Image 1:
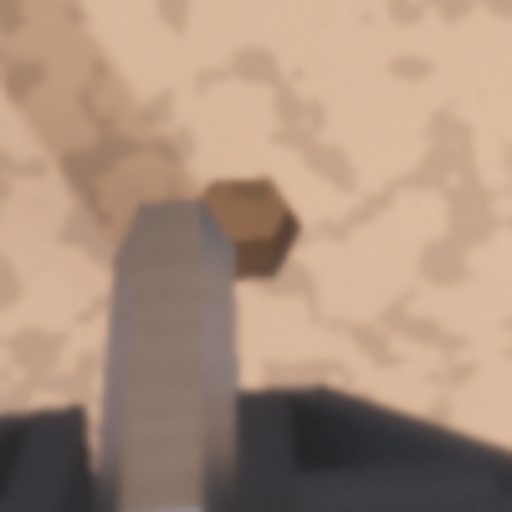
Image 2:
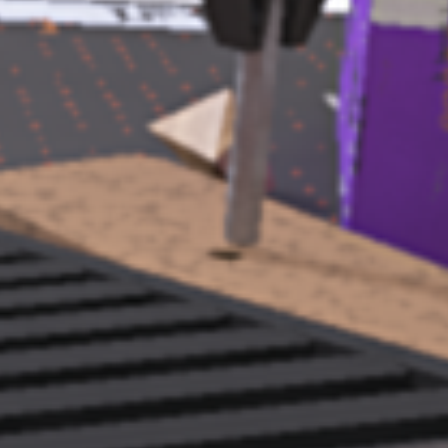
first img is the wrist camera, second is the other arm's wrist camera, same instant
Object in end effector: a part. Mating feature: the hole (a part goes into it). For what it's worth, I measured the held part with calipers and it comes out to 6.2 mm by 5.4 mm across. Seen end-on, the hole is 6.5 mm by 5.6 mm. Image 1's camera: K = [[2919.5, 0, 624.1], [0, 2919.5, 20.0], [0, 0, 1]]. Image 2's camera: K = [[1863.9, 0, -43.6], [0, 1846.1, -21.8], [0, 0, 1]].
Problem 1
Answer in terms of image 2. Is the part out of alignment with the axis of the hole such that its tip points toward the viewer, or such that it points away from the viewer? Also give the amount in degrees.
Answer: 0.0°

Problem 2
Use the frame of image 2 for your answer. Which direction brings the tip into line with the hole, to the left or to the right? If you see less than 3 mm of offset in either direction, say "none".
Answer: none

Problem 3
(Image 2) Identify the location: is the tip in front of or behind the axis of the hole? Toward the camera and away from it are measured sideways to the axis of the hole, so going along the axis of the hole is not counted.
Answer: behind

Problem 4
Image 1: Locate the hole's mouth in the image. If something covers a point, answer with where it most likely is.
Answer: [242, 229]

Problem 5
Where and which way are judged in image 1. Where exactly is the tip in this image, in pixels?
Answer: [174, 248]

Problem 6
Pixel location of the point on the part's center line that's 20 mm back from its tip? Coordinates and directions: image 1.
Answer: [171, 374]

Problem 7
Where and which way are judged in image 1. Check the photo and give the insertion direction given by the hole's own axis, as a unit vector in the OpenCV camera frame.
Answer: [-0.14, -0.21, 0.97]

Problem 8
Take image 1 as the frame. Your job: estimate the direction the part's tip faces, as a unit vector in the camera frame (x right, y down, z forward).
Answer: [-0.14, -0.21, 0.97]

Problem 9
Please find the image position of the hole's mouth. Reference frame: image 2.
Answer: [225, 255]

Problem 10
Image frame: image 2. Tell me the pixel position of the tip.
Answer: [241, 242]

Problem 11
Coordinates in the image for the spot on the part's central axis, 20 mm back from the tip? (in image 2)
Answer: [251, 126]

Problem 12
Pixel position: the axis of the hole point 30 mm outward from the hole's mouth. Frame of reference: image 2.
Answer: [241, 79]

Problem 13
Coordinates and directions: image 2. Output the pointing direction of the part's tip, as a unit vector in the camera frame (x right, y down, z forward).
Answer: [-0.06, 0.98, 0.18]

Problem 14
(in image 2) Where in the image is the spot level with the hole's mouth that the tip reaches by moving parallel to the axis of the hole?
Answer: [240, 251]

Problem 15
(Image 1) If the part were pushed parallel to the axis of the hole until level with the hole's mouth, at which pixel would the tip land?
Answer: [174, 239]
